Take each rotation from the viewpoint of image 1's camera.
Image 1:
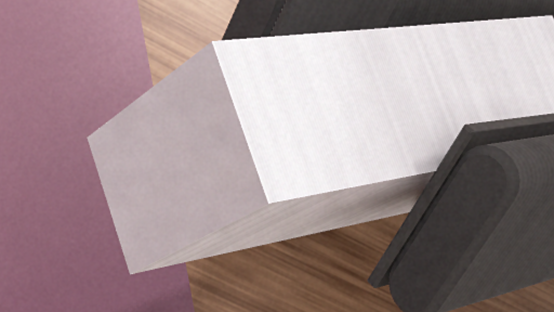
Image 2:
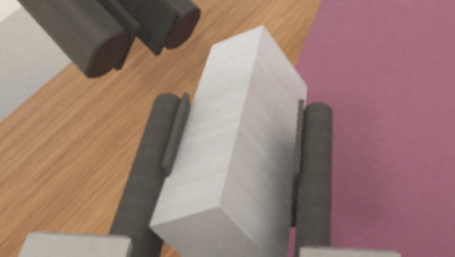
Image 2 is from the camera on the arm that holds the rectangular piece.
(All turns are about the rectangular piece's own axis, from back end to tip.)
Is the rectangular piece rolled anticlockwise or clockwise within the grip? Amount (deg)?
31 deg clockwise
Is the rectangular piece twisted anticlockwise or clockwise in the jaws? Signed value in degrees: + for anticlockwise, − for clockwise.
-31
